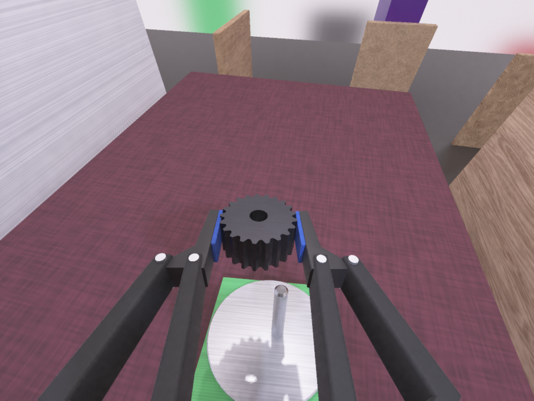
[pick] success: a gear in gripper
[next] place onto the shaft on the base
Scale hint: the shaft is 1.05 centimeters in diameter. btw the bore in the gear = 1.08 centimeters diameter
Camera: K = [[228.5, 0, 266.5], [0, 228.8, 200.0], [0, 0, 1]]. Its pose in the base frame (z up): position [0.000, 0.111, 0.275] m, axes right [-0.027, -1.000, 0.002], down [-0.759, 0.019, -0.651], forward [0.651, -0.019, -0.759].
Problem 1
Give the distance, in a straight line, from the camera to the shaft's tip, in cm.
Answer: 18.1 cm
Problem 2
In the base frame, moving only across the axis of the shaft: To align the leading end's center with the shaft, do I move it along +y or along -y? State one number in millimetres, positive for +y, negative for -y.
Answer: -17.3
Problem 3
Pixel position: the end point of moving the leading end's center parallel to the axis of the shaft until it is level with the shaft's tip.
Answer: (257, 285)
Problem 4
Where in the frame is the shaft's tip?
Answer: (281, 289)
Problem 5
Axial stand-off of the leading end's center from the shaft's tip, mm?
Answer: 44.0 mm
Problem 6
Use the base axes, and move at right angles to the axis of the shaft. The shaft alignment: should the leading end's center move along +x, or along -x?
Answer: -x
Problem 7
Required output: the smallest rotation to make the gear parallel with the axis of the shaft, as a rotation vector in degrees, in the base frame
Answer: [0, 3, 0]
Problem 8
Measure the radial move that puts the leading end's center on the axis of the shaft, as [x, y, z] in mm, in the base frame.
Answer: [-3.3, -17.3, 0.4]
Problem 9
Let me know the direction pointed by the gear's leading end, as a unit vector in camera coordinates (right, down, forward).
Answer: [-0.03, 0.81, 0.58]
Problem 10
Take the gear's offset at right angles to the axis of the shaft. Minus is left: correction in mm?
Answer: 17.5 mm
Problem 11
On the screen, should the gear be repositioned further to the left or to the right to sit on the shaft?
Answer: It should be repositioned further to the right.
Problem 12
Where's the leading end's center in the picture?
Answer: (258, 241)
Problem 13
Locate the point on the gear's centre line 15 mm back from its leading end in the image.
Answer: (258, 224)
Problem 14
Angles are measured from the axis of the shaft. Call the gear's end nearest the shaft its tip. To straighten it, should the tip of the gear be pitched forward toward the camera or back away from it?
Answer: The tip should be pitched forward toward the camera.
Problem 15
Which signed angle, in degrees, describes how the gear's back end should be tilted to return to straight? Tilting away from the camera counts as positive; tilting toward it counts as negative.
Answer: +3°
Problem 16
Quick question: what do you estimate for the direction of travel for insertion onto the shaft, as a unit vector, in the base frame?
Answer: [-0.28, 0.03, -0.96]
